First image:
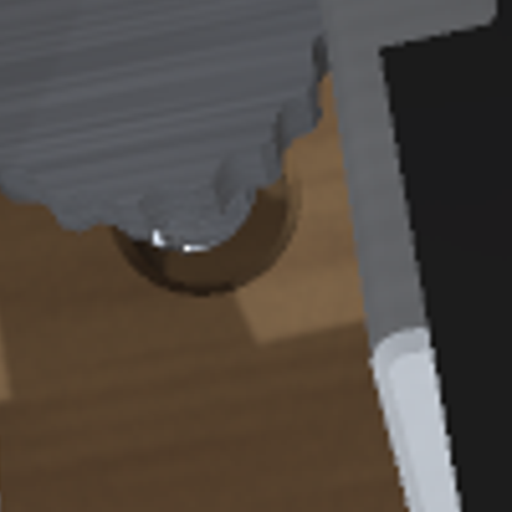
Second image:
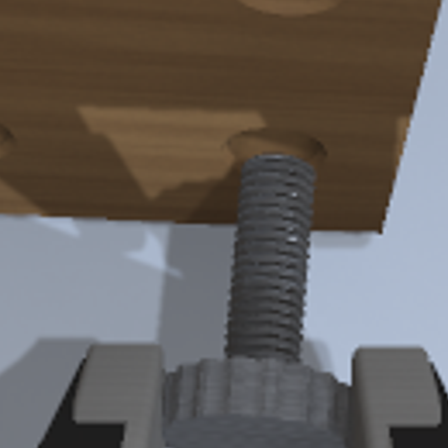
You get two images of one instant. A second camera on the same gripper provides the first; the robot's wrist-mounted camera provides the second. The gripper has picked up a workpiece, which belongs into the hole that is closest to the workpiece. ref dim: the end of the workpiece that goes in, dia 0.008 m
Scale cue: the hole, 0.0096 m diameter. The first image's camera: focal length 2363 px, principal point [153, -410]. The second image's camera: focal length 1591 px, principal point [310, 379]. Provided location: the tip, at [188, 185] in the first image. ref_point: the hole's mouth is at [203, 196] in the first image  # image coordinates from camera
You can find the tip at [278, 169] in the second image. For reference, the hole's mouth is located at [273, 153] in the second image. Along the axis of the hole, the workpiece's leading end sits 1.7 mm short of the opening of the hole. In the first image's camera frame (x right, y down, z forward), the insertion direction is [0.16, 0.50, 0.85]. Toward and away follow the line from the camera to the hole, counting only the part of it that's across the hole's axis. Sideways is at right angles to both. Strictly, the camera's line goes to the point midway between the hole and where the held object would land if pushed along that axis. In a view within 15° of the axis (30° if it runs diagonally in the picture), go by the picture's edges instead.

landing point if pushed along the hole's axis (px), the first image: [192, 193]
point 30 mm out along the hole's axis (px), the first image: [113, 15]
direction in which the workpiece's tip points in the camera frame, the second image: [0.07, -0.94, 0.33]
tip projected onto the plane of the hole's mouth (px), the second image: [279, 154]
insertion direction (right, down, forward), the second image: [0.03, -0.94, 0.33]
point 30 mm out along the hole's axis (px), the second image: [263, 426]
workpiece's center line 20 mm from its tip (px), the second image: [263, 348]
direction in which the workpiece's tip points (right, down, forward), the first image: [0.11, 0.50, 0.86]
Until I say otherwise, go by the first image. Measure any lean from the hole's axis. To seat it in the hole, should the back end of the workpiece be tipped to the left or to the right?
left
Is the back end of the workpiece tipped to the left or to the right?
right
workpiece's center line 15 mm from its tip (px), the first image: [158, 99]
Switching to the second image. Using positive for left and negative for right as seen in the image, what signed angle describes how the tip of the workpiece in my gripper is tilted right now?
-3°
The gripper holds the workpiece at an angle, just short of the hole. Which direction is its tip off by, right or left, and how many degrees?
Right, 3 degrees
